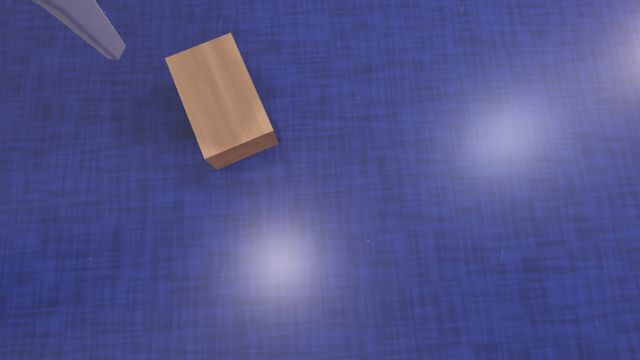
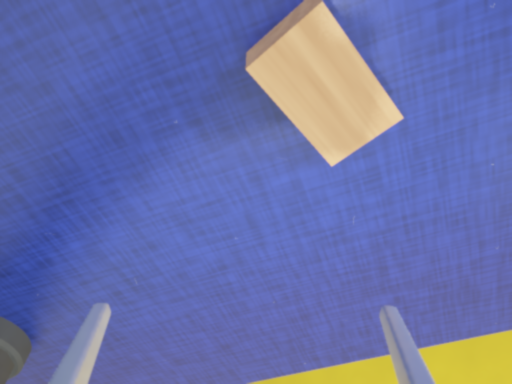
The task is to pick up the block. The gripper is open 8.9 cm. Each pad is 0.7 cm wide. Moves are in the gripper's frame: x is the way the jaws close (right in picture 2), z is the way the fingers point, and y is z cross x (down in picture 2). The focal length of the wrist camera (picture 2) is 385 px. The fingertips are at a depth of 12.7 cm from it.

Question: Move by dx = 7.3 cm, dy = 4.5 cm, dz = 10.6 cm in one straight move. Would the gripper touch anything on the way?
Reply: No

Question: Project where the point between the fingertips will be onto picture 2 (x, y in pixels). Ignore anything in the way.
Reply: (365, 214)

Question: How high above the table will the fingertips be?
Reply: 2.7 cm
